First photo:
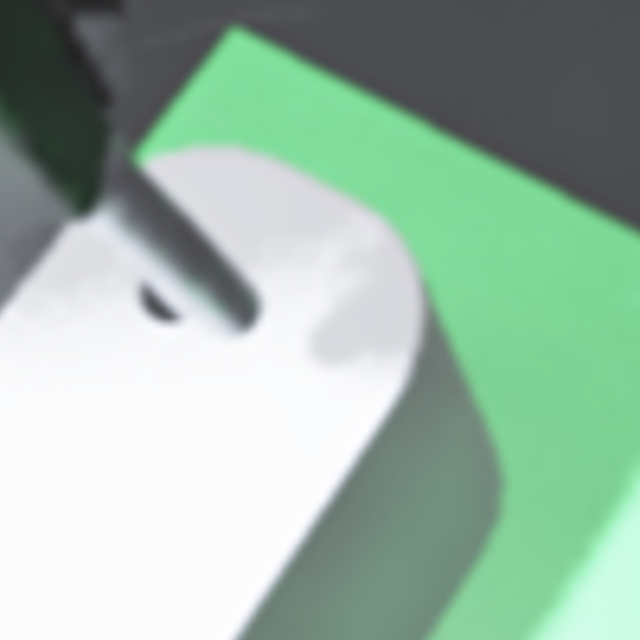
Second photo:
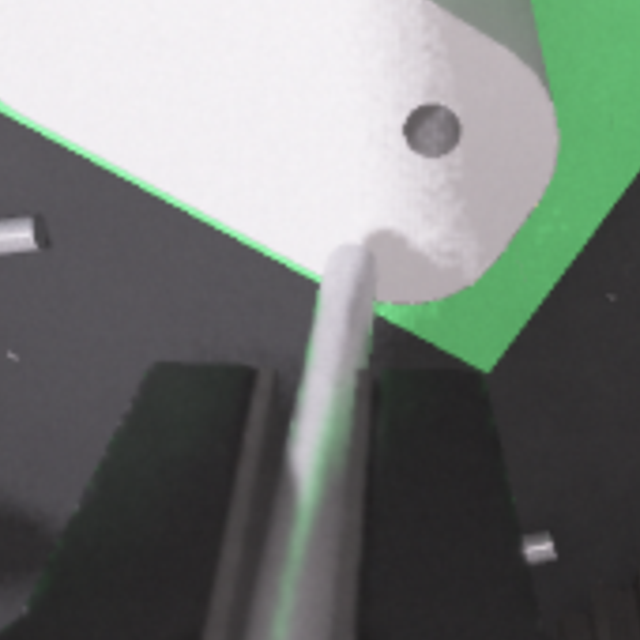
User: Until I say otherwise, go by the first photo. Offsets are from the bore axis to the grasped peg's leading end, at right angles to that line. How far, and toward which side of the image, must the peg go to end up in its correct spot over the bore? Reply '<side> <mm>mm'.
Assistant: left 7.9mm
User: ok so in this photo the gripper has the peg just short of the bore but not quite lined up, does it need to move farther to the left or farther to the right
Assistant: farther to the left
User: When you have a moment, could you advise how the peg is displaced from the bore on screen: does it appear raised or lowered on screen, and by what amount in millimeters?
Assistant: Lowered, 6.2 mm
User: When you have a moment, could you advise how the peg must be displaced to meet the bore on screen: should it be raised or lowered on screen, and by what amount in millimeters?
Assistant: Raised, 6.2 mm
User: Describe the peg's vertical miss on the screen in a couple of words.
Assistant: Too far down
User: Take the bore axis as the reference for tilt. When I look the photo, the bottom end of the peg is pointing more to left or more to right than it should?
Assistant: right
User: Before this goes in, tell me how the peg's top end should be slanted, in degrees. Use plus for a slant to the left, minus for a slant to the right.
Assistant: -7°
